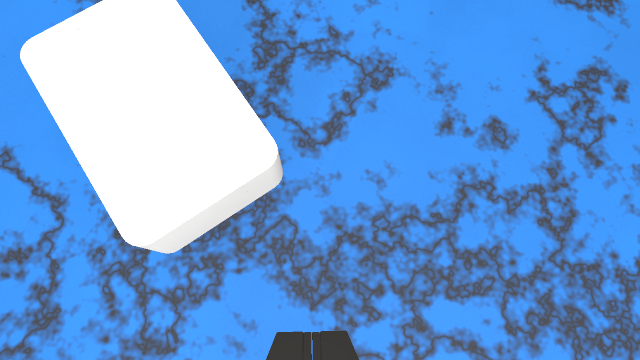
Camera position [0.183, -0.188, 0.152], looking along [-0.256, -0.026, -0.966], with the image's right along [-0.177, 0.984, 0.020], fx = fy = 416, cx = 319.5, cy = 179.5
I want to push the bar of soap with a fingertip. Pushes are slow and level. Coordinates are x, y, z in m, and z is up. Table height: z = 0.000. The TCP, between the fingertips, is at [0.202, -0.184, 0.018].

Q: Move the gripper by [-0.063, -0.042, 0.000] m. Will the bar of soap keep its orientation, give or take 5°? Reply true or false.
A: false

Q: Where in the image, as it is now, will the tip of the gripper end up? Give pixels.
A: [222, 138]
